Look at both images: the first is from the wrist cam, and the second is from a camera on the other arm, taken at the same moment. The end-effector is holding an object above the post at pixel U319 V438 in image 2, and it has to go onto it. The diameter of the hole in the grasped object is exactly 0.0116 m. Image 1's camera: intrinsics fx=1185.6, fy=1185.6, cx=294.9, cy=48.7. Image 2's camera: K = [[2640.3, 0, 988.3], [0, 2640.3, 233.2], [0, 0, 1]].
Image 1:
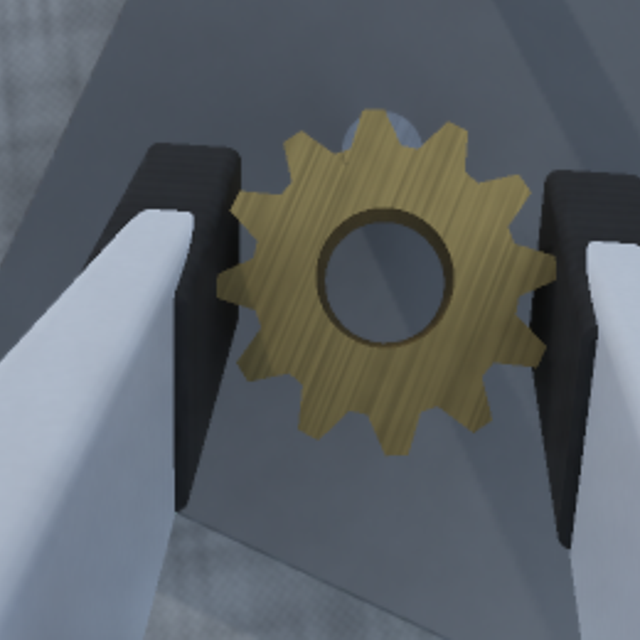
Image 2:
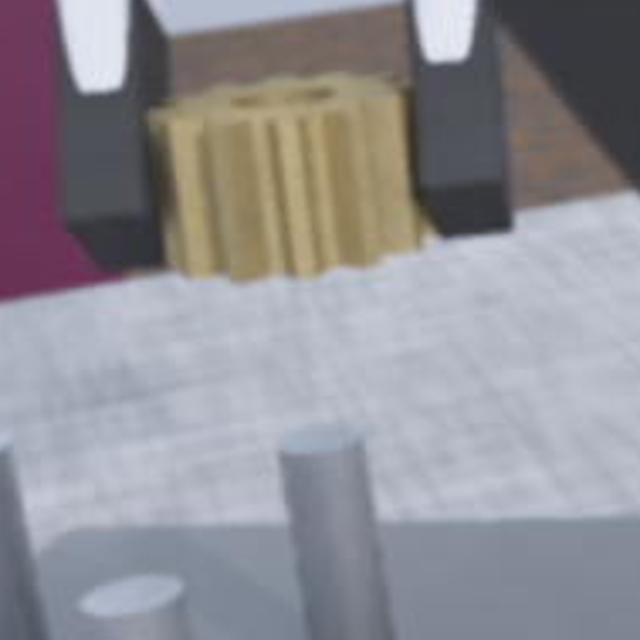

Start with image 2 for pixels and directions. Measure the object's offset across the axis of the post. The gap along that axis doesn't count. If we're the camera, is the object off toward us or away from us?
away from us
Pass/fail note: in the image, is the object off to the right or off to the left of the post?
Off to the right
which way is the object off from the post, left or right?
right
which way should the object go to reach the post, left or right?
left
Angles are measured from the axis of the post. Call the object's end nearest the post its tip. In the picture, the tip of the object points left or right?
left
